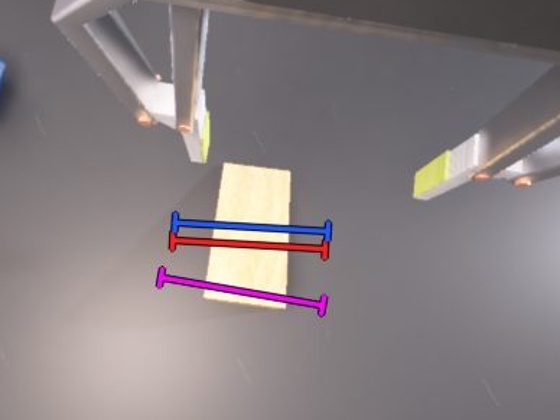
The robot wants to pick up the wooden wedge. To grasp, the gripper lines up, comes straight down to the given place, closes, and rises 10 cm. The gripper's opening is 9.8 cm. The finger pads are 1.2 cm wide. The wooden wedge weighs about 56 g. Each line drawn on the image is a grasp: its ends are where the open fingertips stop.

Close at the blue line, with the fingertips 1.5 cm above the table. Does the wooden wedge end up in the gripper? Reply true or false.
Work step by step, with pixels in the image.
Open fingertips: (175, 222) and (327, 231)
Way in: clear.
The fingers overlap it by 0.9 cm from their tips.
Width at the pads: 4.6 cm
Once gripped, the pads press on it about 5° from head-on.
Weight: about 56 g
Center of mass: (248, 251), 1.5 cm horizontally from the middle of where it's gripped
The pads can hold that.
Answer: true
